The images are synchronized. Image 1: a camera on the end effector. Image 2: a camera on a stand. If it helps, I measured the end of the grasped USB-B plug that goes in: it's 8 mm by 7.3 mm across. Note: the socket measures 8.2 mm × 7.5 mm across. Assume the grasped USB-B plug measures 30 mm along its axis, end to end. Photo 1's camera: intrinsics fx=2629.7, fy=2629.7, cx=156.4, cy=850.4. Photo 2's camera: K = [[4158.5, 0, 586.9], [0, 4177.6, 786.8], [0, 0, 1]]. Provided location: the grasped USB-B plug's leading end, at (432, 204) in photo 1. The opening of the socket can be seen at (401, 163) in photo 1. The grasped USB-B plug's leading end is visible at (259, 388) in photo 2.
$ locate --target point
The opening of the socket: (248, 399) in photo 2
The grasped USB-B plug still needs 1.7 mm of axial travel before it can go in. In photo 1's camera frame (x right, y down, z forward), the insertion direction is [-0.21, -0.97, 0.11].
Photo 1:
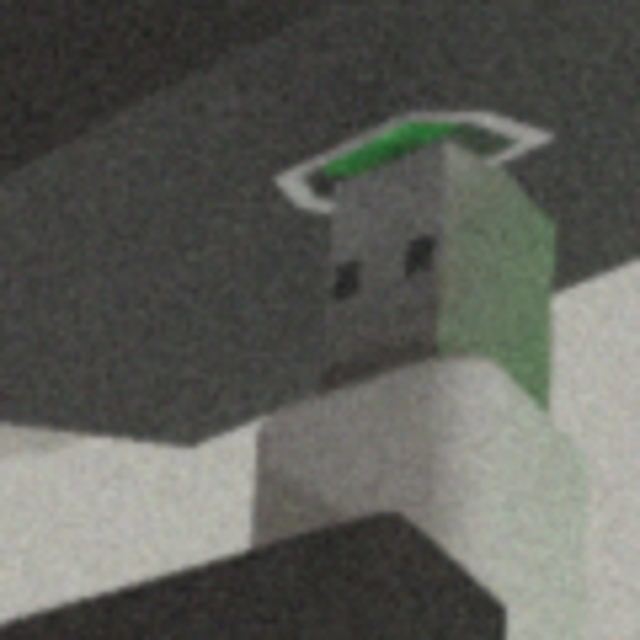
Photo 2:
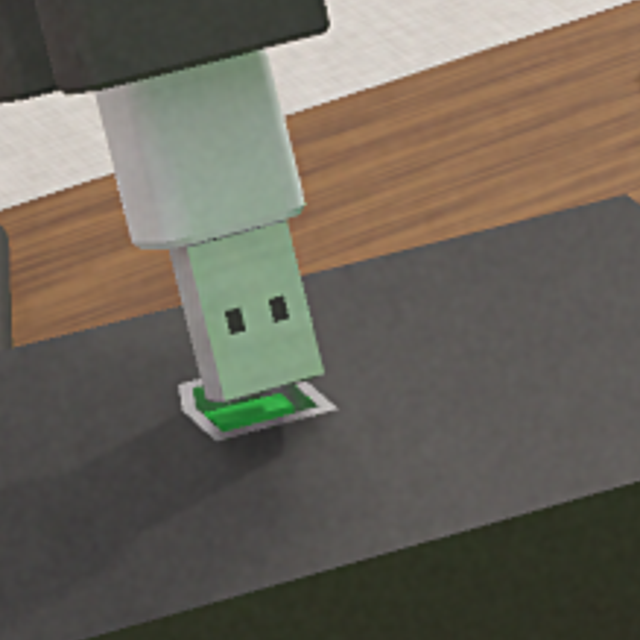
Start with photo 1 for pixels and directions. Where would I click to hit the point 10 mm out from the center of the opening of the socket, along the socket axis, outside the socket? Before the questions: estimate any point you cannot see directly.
(452, 383)
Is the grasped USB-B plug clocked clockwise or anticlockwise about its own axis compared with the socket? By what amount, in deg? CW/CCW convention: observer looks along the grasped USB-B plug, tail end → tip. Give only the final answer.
4 deg clockwise
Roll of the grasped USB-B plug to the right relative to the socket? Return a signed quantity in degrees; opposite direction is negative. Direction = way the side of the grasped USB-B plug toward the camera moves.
4
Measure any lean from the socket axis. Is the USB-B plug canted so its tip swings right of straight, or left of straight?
Right
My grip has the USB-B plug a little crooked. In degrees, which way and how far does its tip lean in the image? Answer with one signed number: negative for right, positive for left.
-13°
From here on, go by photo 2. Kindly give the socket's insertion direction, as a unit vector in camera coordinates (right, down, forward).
[-0.01, 0.84, 0.55]
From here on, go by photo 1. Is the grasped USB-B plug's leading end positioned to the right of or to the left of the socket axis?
Right
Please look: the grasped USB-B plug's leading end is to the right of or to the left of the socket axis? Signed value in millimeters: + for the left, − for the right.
-0.9
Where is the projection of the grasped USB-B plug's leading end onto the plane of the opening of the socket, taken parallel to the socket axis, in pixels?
(424, 168)
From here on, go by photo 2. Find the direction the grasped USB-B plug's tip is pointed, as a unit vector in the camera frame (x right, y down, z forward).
[0.22, 0.95, 0.22]
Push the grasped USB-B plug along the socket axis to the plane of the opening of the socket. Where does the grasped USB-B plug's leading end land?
(260, 408)
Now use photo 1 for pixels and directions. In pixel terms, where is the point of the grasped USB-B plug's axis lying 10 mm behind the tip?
(424, 397)
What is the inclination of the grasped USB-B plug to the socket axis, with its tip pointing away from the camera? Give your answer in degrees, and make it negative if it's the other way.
20
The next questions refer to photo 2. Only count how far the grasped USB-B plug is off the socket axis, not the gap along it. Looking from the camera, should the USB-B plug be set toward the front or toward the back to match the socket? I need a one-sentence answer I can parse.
It should be set toward the back.
